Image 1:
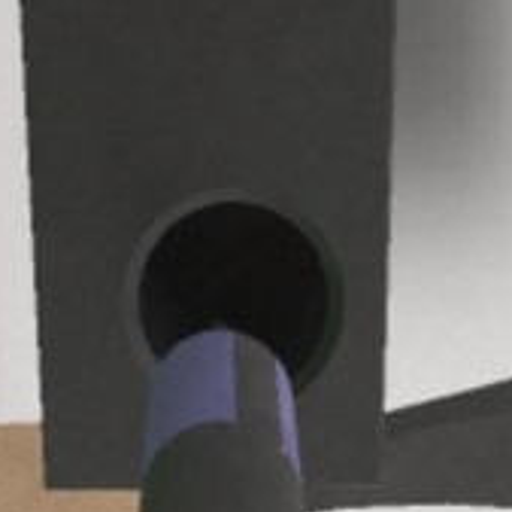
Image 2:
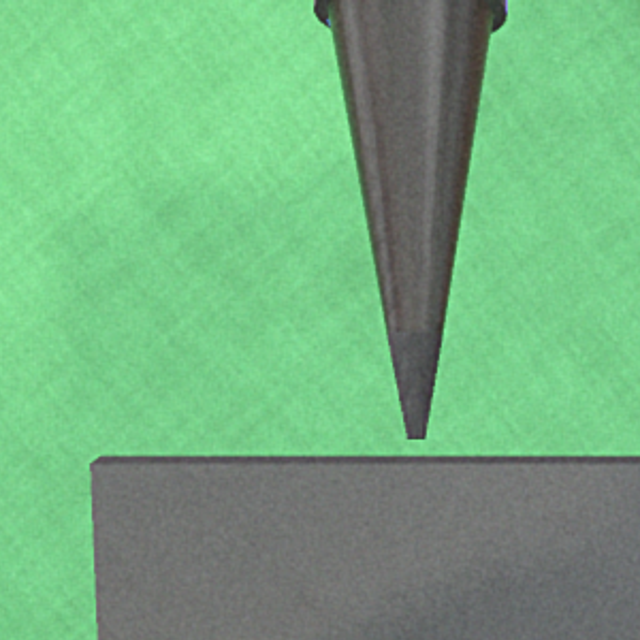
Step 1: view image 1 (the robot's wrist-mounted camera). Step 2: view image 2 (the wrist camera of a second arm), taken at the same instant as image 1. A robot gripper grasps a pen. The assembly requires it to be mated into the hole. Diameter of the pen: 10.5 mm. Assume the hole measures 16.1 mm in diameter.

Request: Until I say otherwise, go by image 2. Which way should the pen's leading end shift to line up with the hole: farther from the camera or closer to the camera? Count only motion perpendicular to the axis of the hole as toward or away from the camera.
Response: Closer
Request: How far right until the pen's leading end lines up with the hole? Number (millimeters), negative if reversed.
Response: 1.3
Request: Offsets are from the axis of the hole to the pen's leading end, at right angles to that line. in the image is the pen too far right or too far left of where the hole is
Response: too far left
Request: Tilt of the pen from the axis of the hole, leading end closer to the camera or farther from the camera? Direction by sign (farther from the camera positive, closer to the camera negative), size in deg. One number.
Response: 0
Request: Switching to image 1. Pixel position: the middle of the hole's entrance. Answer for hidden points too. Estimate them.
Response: (233, 305)
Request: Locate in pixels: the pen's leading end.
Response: (219, 329)
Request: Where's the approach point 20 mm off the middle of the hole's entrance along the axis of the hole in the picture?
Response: (235, 367)
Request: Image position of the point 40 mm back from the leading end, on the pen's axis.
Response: (221, 474)
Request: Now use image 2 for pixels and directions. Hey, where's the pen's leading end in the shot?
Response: (416, 439)
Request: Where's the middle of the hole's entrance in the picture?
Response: (440, 471)
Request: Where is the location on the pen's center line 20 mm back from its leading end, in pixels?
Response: (411, 64)
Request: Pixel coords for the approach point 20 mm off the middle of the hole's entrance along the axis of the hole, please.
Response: (436, 94)
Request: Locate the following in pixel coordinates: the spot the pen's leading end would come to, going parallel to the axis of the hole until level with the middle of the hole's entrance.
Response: (416, 472)
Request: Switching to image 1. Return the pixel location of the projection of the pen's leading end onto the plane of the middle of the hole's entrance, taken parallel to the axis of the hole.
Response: (219, 323)
